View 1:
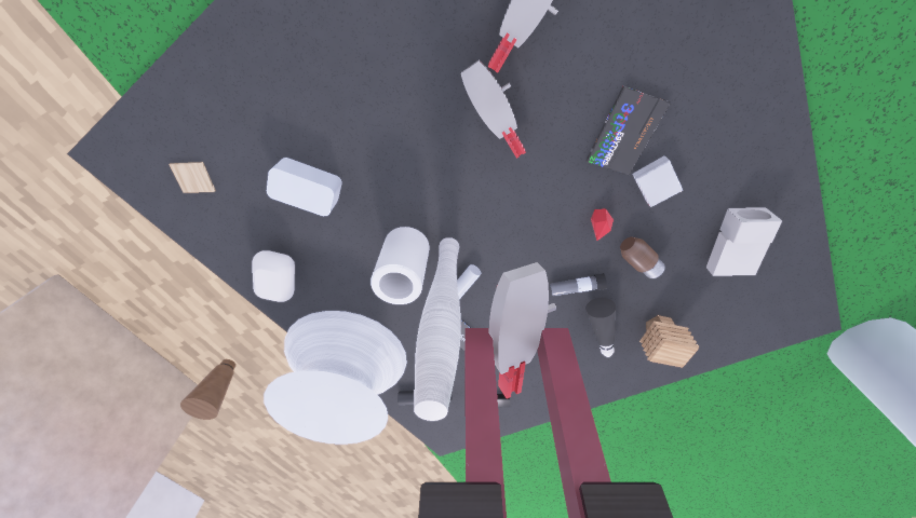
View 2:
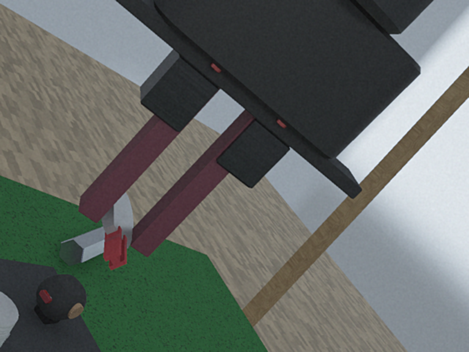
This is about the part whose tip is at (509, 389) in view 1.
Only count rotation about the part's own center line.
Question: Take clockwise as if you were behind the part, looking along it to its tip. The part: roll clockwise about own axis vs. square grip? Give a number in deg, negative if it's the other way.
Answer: -25
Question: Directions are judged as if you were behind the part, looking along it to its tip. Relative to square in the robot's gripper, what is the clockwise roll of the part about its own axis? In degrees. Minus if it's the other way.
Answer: -25
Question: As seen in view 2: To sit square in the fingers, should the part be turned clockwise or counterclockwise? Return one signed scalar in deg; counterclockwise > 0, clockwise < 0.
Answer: 25
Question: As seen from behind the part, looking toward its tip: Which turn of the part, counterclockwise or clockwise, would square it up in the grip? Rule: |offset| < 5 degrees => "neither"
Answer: Clockwise
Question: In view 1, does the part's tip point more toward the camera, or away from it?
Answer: Away
